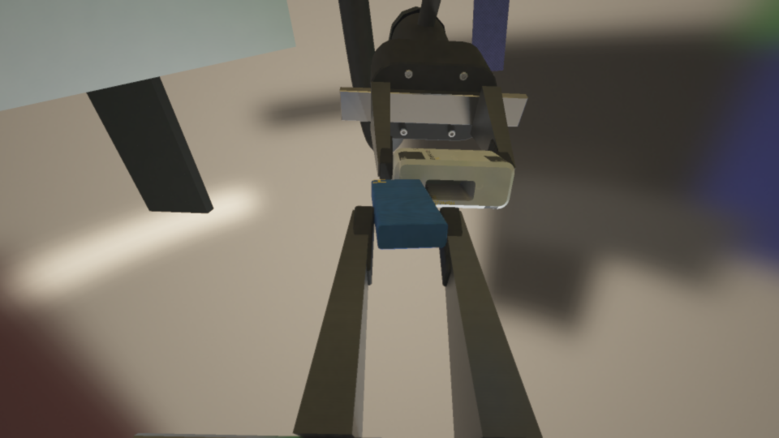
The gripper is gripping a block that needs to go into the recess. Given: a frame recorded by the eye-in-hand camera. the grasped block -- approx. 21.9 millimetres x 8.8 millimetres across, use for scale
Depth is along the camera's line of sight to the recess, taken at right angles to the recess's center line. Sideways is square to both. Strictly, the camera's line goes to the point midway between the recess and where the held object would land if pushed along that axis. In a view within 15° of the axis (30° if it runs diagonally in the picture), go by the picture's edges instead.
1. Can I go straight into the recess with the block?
No. Tilt the block's tail end 3 deg left, pivoting on its tip. Shift the block 22.0 mm right and 11.2 mm away from the camera. Then slide it straight in.
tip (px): (395, 188)
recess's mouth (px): (449, 190)
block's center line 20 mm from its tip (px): (401, 205)
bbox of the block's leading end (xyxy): [371, 178, 420, 198]
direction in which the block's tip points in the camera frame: [-0.08, -0.40, 0.91]
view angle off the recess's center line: 22 deg
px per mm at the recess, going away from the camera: 2.1
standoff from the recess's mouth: 3.0 mm
